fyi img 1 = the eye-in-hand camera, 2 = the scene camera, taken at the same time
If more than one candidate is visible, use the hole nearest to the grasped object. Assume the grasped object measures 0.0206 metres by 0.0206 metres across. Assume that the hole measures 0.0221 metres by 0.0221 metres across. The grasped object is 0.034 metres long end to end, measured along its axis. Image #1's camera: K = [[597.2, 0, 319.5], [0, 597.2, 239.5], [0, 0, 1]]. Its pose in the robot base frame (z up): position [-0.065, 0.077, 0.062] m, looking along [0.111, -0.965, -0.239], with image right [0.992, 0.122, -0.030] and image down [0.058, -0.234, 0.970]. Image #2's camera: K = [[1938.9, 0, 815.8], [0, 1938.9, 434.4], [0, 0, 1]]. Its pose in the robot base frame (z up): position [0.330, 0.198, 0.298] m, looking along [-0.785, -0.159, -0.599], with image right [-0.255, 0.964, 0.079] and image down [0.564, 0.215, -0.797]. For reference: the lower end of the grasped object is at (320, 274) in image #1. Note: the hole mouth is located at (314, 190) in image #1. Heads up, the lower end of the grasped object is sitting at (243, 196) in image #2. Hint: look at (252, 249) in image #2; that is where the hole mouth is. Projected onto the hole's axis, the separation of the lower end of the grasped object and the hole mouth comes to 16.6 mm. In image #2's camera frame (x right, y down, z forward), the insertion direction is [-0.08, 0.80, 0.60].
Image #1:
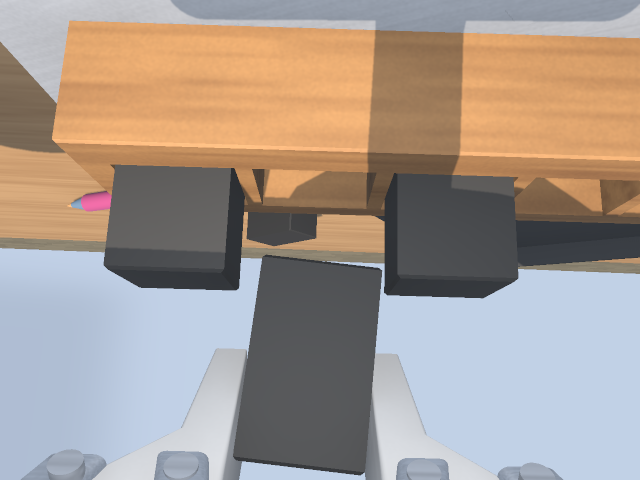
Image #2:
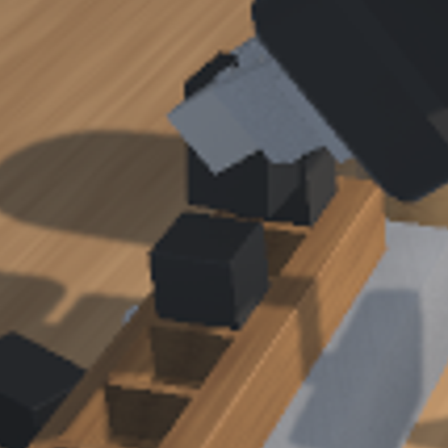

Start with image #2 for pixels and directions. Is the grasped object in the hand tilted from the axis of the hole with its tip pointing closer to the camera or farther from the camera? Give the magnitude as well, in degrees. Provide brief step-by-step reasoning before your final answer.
If it were straight, the grasped object would be seen about 60° from end-on
It's seen about 63° from end-on
Its rear end leans 63 - 60 = 3° farther from the camera, so its tip points closer to the camera
Answer: closer, 3°
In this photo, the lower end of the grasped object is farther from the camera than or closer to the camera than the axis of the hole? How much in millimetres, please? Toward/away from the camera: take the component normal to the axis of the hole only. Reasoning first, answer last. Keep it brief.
Image #2: tip at (243, 196), hole at (252, 249)
Image #1: tip at (320, 274), hole at (314, 190)
Let g be the gap along the axis, d the offset away from image #2's camera, and s the offset to the right in image #2
s ≈ -0.6 mm
In image #2 it looks 13.3 mm out along the axis: 0.85 g + 0.52 d = 13.3
In image #1 it looks 1.8 mm across the axis (right is positive): -0.9 d - 0.43 s = 1.8
Solving: g = 16.7 mm, d = -1.7 mm
Answer: closer, 1.7 mm
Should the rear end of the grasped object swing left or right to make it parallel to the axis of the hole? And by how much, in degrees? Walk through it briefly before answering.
Tip at (243, 196)
10 mm back along its center line: (243, 160)
If it were straight, that would be at (239, 161)
The difference has a component of 3.8 px right
At about 4.16 px/mm, that's 3.8 / 4.16 = 0.9 mm
Its rear end leans asin(0.9 / 10) = 5° that way, so its tip points left
Answer: left, 5°
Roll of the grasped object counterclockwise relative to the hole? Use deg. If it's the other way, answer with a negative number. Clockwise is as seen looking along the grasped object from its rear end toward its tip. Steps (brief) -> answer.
Across its tip, its midline runs from (206, 188) to (281, 204)
Matched to the hole, that would run from (206, 189) to (281, 204)
So it's rolled about 1° clockwise
Answer: -1
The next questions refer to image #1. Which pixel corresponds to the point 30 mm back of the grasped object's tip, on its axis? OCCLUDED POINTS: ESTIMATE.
(301, 442)
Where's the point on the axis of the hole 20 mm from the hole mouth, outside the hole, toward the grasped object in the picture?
(310, 292)
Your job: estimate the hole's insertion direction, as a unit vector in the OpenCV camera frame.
[0.03, -0.97, 0.24]
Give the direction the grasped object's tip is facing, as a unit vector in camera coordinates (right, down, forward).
[0.11, -0.95, 0.30]
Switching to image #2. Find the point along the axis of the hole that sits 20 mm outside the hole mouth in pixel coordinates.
(244, 181)
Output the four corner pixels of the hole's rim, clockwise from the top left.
(227, 221), (308, 233), (277, 277), (193, 265)
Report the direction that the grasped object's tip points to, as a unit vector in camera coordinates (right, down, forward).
[-0.15, 0.83, 0.53]
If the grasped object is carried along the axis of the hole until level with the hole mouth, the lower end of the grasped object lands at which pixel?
(250, 252)
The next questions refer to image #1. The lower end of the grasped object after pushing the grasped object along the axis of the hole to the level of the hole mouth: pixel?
(323, 190)
